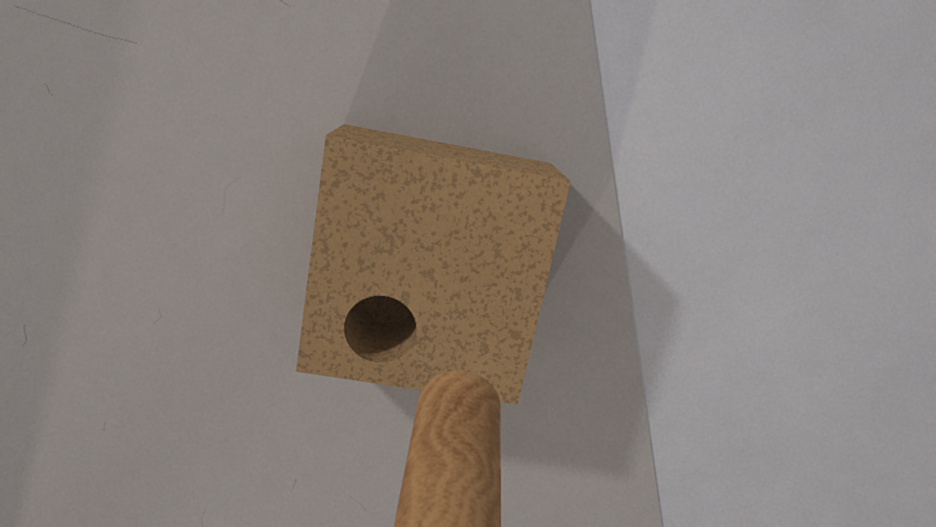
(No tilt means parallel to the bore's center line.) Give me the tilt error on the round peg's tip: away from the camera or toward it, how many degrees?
Toward the camera, 7°
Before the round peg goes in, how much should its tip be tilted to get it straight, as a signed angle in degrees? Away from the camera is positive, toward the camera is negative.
+7°
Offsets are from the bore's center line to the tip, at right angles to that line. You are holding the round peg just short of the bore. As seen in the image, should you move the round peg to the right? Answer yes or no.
No
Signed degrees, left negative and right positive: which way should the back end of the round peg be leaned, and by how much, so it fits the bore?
+4°
